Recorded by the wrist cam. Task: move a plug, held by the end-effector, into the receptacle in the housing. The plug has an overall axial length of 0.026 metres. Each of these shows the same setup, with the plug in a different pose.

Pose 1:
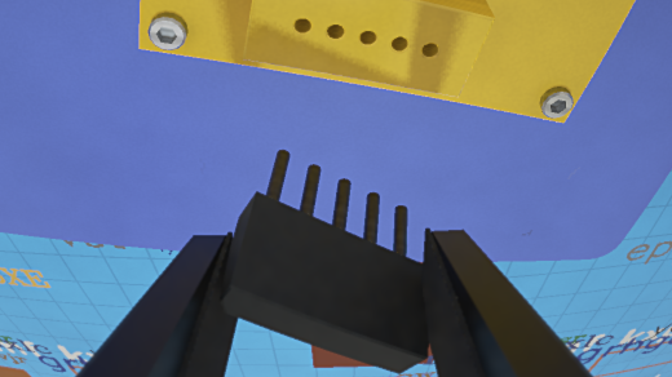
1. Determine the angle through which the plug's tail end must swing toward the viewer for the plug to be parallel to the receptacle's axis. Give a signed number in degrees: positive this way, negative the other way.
-3
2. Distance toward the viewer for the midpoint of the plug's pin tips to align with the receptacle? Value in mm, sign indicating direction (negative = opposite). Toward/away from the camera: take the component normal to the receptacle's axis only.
14.8
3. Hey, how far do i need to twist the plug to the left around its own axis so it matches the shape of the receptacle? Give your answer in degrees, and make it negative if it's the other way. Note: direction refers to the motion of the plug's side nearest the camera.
15
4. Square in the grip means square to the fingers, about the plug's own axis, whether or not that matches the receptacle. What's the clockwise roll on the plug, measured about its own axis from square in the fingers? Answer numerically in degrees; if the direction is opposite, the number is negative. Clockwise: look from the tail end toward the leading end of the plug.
29

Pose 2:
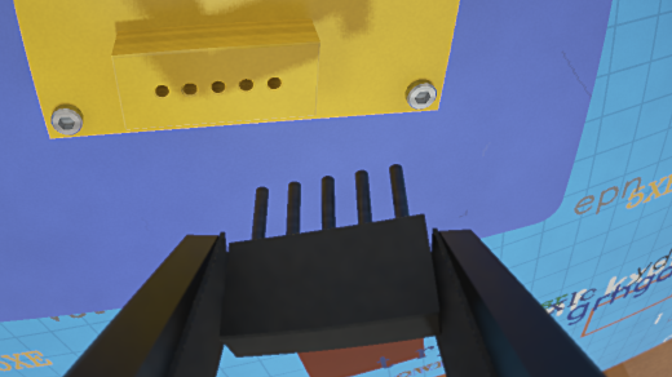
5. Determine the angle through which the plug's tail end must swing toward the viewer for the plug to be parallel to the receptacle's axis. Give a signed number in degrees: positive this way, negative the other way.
3
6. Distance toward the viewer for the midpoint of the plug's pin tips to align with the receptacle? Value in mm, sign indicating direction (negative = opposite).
3.1
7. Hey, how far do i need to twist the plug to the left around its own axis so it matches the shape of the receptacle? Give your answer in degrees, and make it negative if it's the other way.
-17
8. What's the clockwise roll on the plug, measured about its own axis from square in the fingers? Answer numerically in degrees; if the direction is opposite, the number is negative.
-12

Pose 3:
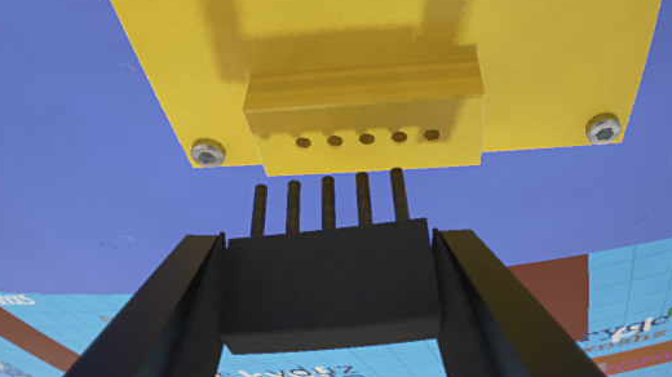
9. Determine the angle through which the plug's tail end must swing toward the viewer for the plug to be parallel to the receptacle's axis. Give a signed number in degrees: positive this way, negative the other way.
-5
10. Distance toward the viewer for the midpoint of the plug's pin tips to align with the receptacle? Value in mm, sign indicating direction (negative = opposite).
0.4
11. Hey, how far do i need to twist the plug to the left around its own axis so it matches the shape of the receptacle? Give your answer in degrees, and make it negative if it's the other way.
0
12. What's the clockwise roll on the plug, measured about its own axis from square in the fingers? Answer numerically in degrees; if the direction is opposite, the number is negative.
-8

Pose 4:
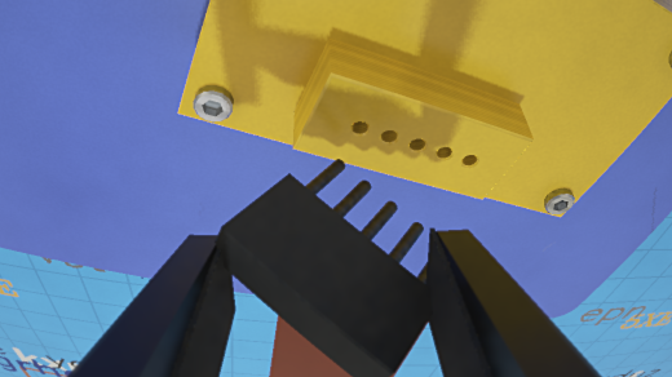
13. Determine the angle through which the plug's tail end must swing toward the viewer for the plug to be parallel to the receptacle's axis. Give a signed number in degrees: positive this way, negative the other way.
-22
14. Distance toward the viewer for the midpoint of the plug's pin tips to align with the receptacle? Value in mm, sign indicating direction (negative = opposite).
2.0
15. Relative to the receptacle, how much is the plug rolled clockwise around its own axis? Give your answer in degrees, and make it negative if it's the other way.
1
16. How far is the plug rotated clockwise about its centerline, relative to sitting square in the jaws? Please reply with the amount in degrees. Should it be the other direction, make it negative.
28

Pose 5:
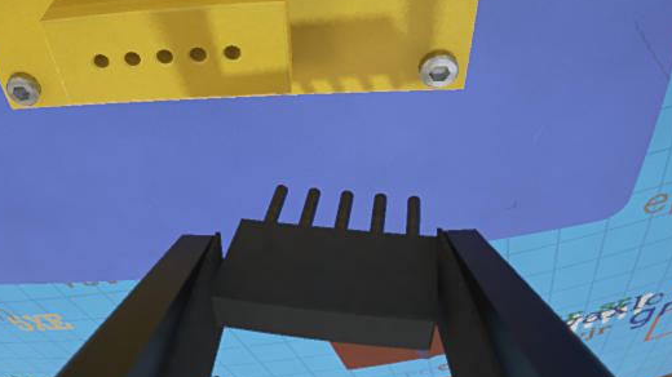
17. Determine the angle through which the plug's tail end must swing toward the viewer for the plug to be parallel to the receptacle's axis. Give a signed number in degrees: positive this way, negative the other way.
-12
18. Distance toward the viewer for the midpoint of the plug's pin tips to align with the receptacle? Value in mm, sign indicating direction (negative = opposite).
14.8
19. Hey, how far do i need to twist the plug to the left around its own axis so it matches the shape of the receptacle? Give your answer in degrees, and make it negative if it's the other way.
0
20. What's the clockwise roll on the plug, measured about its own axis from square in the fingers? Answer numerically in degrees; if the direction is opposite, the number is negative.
1

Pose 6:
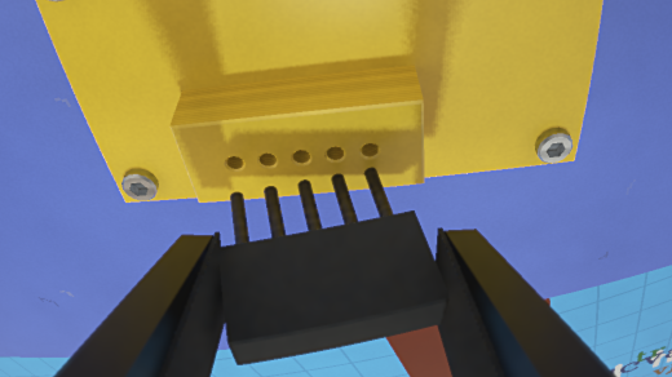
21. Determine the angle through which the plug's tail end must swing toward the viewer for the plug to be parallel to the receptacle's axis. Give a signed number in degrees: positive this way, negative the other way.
1
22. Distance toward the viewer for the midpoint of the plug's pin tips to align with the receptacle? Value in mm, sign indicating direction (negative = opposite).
3.2
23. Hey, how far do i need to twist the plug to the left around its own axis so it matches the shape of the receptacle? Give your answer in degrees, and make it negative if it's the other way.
4
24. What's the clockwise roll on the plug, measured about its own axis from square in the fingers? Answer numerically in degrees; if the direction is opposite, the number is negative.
-2

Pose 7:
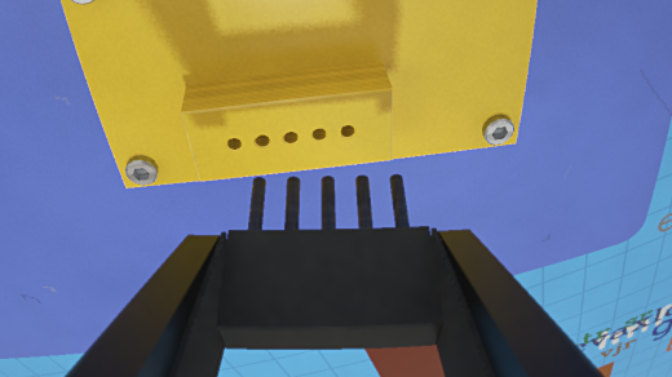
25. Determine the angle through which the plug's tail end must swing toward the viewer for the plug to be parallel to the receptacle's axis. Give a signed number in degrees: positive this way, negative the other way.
5
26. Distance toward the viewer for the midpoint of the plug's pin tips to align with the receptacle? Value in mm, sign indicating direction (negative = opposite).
-4.6
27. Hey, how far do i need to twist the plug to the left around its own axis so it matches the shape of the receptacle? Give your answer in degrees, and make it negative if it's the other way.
3
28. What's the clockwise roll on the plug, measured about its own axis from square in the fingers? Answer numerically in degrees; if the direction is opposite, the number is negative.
0

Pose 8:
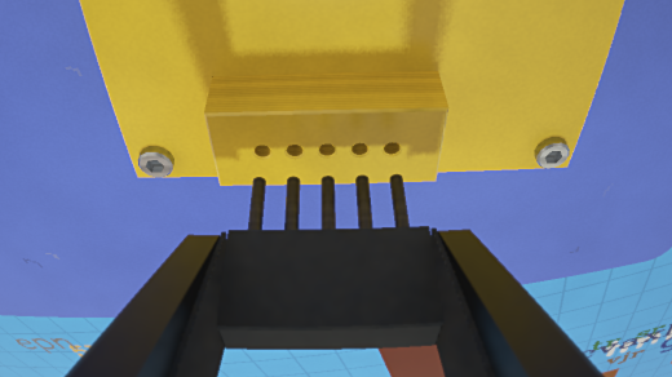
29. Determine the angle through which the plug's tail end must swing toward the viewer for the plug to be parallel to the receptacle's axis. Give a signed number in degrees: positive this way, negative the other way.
0
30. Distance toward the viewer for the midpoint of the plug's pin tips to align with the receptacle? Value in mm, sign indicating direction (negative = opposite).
0.0
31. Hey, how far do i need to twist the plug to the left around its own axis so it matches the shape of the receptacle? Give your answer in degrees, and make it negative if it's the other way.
0
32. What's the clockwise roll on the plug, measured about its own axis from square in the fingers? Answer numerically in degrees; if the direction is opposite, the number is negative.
0
